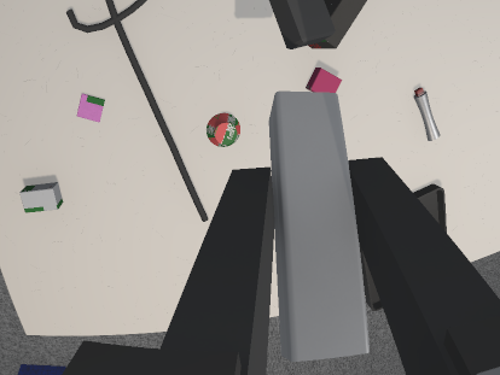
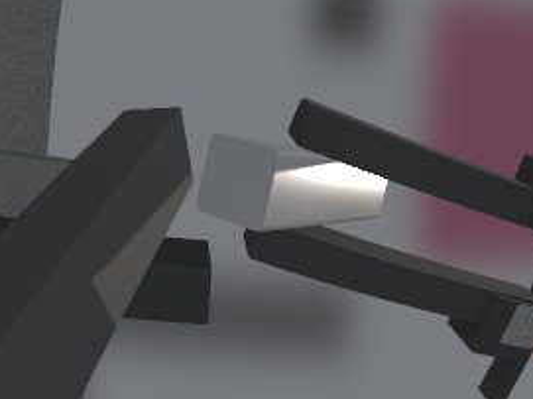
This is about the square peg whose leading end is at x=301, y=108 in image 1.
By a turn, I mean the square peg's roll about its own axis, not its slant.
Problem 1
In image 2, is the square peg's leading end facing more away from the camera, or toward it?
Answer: toward

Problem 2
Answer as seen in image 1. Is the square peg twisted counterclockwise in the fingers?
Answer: no

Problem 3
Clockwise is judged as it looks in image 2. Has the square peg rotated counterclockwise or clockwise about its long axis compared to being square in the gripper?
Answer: counterclockwise
